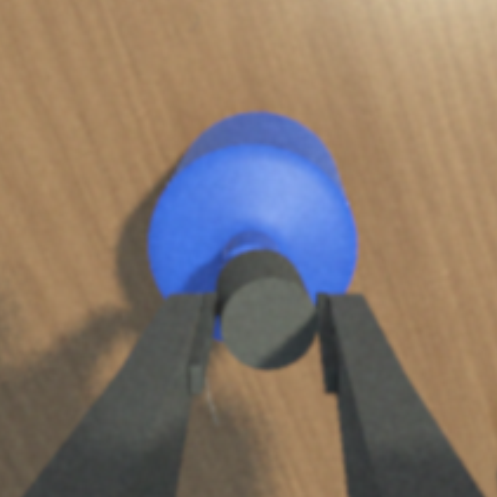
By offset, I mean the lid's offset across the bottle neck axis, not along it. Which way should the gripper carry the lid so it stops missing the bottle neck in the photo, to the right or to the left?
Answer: It should carry it to the left.

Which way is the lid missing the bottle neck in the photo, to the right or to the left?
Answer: It's missing it to the right.

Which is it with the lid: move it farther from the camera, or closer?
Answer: Move it farther from the camera, 1.0 mm.

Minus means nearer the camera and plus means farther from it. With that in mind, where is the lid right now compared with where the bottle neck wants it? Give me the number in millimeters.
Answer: -1.0 mm

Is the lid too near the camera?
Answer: Yes

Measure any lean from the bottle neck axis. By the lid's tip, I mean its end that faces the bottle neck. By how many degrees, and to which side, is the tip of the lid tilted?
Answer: 7° to the left

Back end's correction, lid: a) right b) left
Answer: b

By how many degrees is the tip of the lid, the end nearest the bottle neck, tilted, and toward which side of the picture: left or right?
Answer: 7° to the left
